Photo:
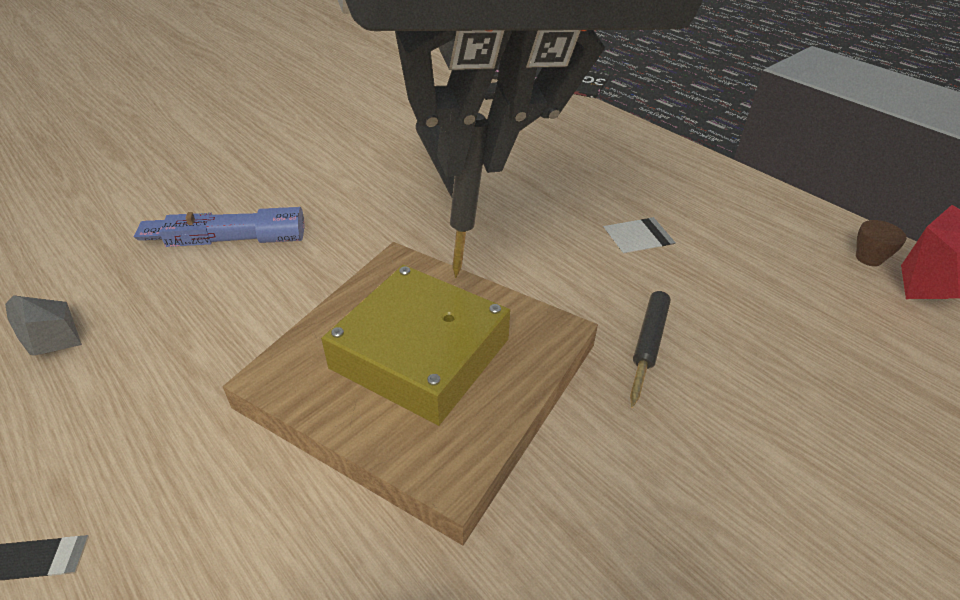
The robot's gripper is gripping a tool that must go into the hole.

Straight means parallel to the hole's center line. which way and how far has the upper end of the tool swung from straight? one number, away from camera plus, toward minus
+2°

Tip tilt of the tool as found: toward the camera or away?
As found, the tip is tilted 2° toward the camera.

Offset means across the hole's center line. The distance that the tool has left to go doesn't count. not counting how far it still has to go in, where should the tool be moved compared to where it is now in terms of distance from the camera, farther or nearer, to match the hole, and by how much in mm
nearer, 24 mm

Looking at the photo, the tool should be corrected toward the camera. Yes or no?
Yes

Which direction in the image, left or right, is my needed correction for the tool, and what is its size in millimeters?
Left, 4 mm

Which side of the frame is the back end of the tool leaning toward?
Right

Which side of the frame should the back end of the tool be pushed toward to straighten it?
Left
